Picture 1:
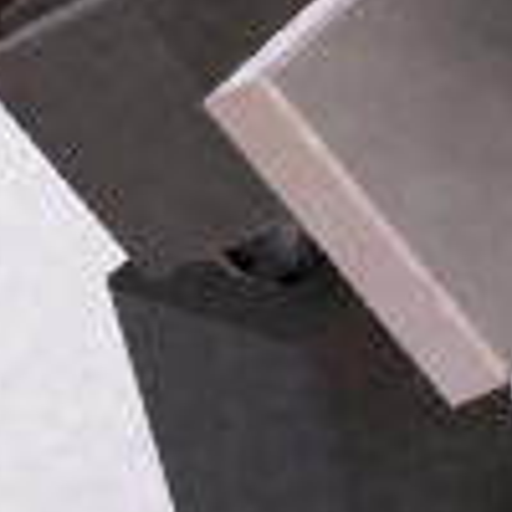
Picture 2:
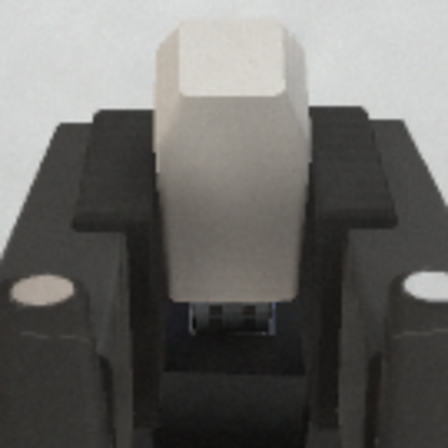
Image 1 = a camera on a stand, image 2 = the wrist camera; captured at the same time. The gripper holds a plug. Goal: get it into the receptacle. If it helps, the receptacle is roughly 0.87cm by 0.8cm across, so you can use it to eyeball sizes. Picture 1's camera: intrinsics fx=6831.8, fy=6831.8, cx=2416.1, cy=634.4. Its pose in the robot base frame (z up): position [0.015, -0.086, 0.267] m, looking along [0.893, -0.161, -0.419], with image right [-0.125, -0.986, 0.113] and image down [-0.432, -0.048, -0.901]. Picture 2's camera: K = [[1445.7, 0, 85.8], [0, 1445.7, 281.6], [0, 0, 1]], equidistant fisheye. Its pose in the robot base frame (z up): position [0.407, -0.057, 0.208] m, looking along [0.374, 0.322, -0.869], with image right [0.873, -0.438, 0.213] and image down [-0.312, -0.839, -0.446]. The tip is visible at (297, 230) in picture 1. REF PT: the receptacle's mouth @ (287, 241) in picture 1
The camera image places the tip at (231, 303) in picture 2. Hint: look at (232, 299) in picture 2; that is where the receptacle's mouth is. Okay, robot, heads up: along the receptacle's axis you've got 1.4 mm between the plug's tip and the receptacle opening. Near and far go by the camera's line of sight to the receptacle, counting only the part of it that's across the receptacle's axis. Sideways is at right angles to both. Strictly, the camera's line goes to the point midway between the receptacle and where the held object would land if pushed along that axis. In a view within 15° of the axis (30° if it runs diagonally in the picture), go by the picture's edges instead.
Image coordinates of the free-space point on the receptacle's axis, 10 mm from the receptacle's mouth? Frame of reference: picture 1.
(256, 128)
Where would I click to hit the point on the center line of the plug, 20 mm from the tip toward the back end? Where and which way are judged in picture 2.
(232, 209)
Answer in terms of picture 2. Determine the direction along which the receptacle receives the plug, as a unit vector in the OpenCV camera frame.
[0.08, 0.48, 0.87]
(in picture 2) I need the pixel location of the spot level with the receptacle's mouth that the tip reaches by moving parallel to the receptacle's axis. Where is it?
(231, 309)
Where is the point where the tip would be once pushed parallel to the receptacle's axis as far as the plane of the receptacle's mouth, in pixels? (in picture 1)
(301, 246)
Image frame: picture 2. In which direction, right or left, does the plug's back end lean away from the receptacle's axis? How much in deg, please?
0 degrees
